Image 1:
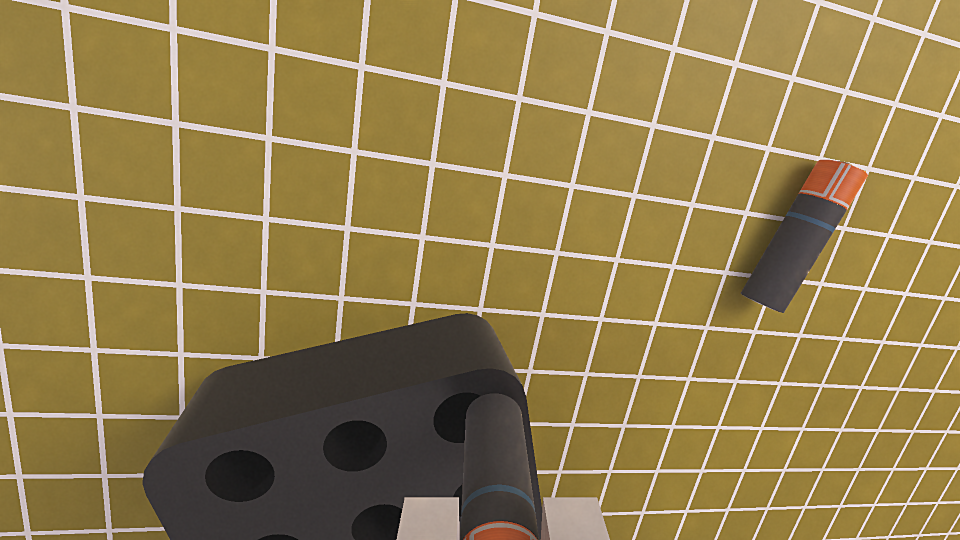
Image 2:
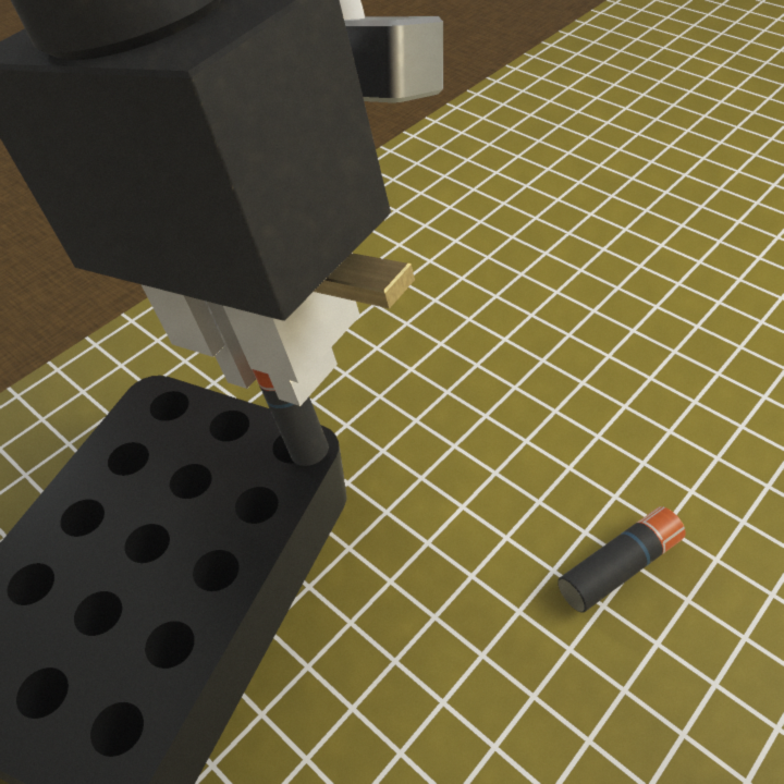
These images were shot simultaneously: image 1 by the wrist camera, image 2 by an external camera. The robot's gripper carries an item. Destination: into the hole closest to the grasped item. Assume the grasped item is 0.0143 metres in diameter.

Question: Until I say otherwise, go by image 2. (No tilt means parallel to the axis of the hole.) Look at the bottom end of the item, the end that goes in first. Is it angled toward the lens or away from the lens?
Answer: toward
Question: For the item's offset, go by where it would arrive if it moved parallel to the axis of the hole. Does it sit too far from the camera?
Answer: No.
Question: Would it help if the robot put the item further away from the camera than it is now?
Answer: Yes
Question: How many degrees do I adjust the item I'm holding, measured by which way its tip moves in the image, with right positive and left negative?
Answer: -8°
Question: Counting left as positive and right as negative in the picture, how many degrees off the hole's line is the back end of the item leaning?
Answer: 8°
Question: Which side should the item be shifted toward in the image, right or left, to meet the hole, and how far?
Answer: Left, 5.7 mm
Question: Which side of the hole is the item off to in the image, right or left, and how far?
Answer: Right, 5.7 mm
